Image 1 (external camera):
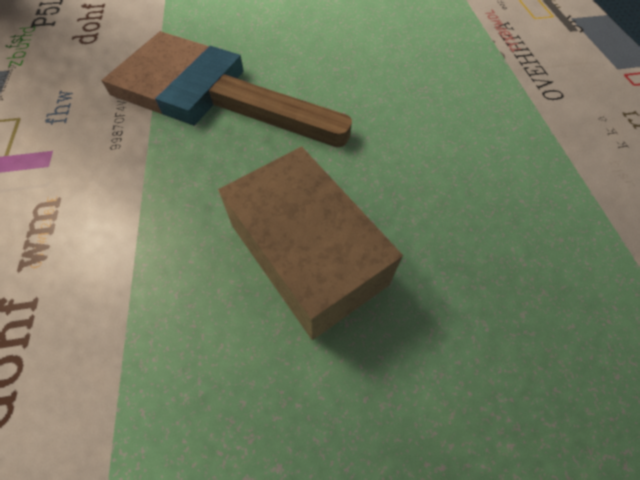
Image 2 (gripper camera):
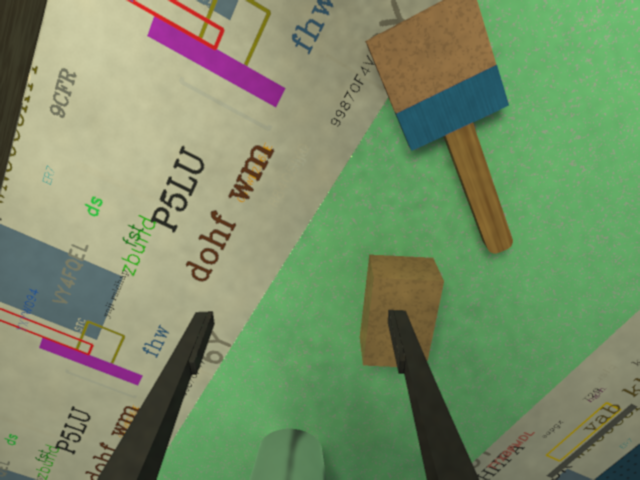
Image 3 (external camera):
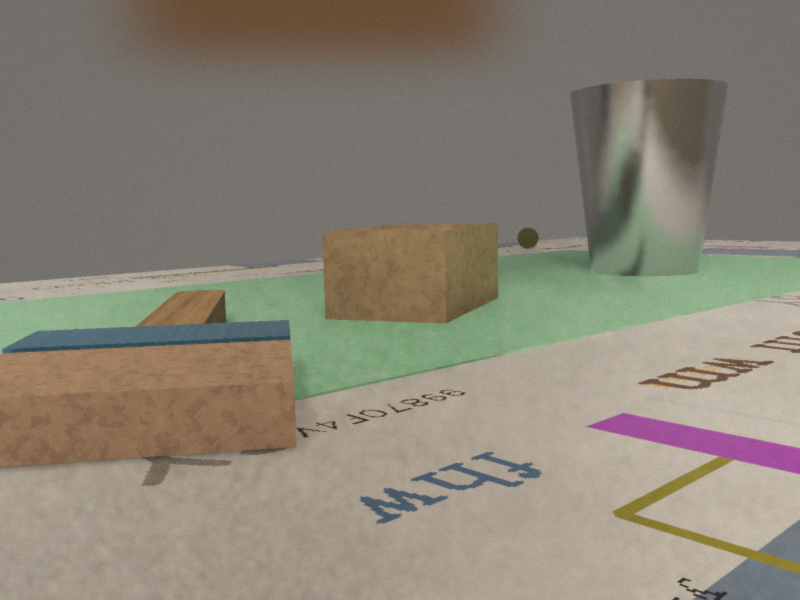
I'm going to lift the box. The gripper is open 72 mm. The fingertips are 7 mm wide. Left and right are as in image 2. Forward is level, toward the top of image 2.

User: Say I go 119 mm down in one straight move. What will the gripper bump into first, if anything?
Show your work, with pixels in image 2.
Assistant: Path of the gripper's tip: [300, 316] to [308, 207]
Height above the table: 143 mm to 23 mm
Nothing is in the way.
Answer: Nothing
